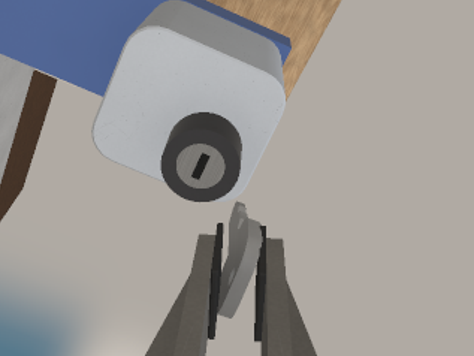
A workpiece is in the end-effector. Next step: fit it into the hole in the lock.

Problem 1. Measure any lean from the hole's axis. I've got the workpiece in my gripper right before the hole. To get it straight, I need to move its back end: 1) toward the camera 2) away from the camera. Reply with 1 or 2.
2

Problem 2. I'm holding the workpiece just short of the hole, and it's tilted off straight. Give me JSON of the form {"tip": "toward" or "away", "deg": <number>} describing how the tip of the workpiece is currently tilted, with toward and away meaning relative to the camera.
{"tip": "away", "deg": 7}

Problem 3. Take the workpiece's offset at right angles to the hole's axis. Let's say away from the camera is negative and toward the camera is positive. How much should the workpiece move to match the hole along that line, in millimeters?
+5.0 mm

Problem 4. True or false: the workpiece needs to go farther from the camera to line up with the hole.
False

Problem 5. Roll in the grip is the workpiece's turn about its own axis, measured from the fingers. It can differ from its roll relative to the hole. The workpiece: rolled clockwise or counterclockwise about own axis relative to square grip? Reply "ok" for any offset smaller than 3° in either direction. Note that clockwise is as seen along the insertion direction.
Clockwise
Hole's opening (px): x=200, y=166
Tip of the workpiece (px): x=238, y=206
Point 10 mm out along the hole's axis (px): x=196, y=182
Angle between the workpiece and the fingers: 7°
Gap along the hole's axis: 10.4 mm
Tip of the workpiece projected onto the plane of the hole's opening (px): x=239, y=188
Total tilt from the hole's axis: 7°
